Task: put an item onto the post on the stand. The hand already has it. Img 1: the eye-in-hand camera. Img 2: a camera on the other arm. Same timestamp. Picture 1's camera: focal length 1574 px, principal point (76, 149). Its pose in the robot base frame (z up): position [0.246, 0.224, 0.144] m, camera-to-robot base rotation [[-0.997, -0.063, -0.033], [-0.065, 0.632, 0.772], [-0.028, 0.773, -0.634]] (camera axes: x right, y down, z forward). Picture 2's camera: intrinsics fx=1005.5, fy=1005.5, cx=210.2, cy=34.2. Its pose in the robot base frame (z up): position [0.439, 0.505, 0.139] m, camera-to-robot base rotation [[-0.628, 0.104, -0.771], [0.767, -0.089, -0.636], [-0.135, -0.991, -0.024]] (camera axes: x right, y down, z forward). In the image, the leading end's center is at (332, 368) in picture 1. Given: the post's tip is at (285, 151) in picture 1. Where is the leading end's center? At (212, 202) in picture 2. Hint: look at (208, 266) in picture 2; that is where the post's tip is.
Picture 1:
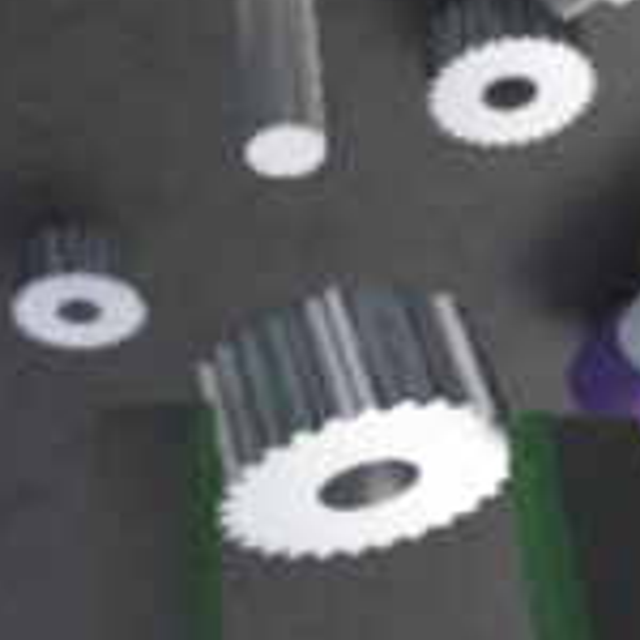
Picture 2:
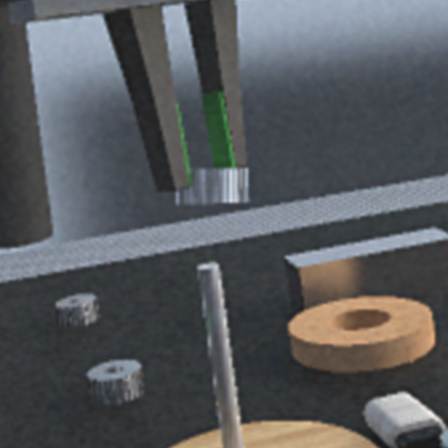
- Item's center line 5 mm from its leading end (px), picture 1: (351, 429)
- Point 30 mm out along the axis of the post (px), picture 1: (312, 509)
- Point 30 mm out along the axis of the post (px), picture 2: (193, 161)
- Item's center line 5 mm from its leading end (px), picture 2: (211, 184)
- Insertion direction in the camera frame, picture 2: [0.13, 0.99, 0.02]
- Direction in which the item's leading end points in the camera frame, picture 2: [0.02, 0.99, -0.14]
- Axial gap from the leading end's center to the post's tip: 0.018 m
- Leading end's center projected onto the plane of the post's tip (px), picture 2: (220, 263)
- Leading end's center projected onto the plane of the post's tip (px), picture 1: (315, 172)

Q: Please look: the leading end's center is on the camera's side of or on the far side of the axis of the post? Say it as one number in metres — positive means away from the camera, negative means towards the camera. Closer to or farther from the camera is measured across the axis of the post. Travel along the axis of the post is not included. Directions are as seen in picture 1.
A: 0.003

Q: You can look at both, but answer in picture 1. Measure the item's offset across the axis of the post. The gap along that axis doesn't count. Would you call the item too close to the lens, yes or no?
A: No

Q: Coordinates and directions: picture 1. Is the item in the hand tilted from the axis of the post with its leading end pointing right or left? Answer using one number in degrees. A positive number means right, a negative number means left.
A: -11

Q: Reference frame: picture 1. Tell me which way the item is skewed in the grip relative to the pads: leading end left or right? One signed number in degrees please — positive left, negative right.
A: 11
